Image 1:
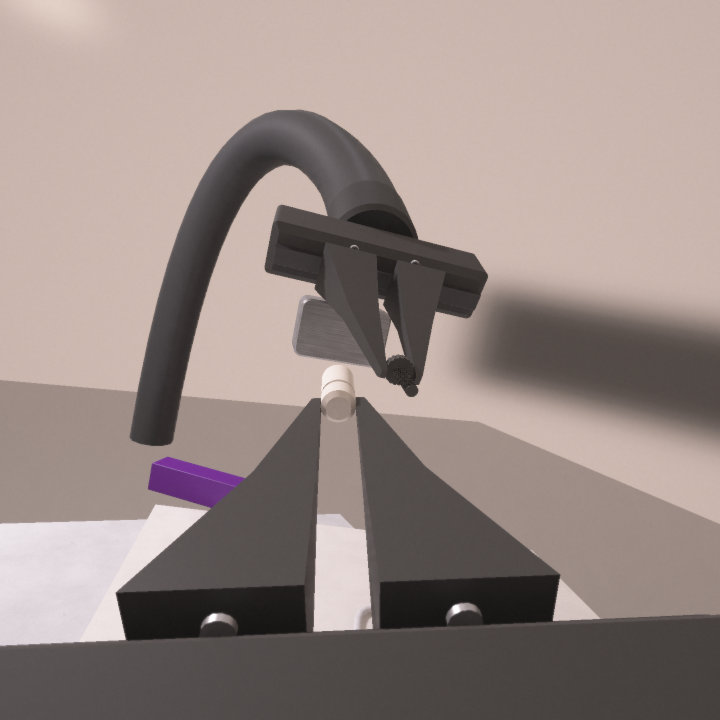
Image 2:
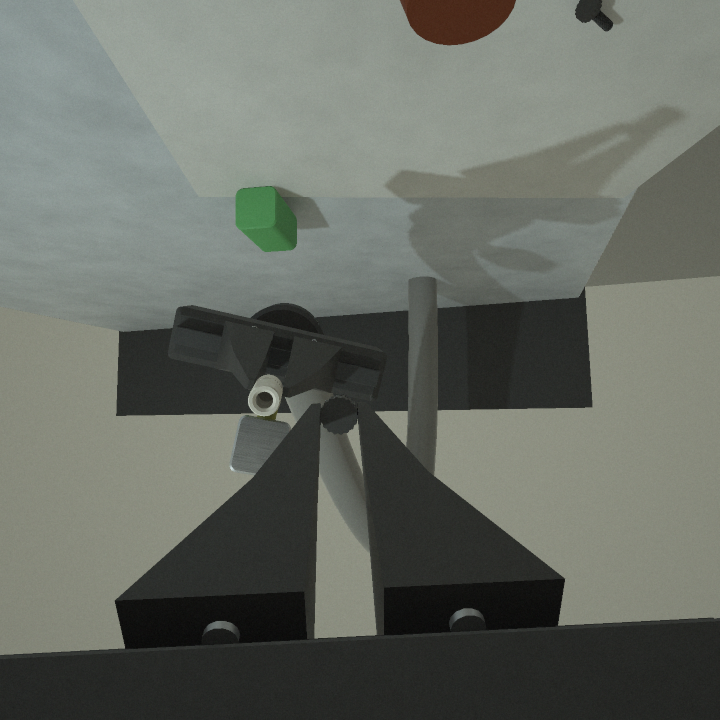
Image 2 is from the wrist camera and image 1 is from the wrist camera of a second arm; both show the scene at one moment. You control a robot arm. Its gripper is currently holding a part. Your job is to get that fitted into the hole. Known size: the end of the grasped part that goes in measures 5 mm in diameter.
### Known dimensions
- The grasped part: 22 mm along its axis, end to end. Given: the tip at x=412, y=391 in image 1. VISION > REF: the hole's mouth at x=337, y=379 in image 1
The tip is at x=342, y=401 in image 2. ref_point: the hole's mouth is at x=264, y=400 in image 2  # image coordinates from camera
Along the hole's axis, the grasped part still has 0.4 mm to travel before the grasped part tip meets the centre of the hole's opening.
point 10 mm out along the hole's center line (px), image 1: x=337, y=368
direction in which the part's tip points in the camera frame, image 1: [0.18, 0.36, -0.91]
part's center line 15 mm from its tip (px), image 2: x=340, y=410
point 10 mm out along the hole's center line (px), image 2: x=261, y=407
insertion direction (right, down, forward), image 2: [-0.11, -0.13, 0.99]
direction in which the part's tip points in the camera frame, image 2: [0.02, -0.13, 0.99]
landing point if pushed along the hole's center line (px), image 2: x=342, y=401
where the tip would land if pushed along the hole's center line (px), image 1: x=412, y=391
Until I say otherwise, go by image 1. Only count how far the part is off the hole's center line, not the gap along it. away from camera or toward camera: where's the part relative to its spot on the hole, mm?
away from camera, 10 mm
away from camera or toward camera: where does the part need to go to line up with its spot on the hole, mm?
toward camera, 10 mm
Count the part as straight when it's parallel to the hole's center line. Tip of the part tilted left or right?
Right
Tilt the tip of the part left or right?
Left
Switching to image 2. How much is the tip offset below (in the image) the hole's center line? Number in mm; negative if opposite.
1
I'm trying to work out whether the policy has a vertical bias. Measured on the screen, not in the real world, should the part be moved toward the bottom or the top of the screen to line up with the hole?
Top
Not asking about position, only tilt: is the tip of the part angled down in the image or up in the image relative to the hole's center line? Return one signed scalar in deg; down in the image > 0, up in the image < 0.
0.3
